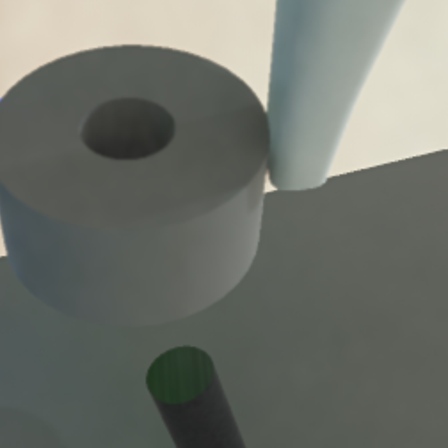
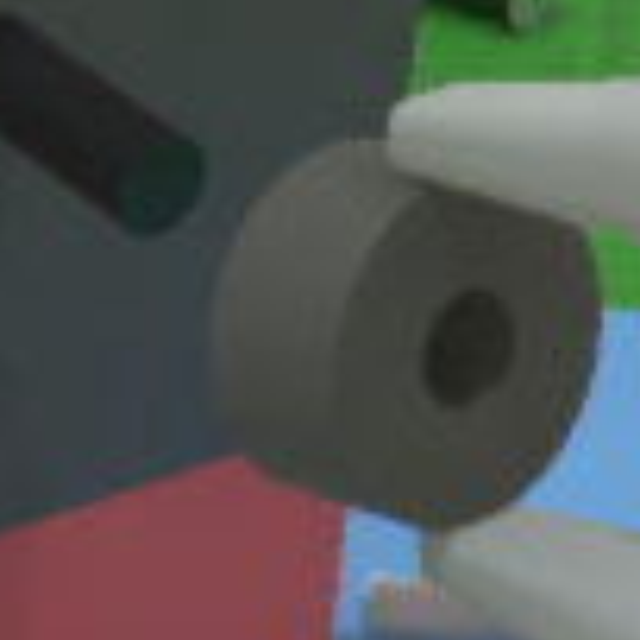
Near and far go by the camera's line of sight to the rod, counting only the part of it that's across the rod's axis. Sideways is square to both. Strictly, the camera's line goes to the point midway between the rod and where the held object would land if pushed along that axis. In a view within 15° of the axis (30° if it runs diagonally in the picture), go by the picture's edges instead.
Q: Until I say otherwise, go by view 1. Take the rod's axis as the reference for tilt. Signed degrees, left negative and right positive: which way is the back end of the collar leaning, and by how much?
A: +14°

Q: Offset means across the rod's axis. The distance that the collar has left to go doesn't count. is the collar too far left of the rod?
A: no

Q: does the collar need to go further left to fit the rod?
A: yes

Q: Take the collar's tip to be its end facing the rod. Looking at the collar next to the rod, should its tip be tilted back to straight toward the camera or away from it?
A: Its tip should be tilted back toward the camera.

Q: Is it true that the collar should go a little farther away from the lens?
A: No

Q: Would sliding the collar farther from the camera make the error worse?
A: Yes

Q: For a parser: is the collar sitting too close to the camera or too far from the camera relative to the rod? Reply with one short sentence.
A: It is too far from the camera.
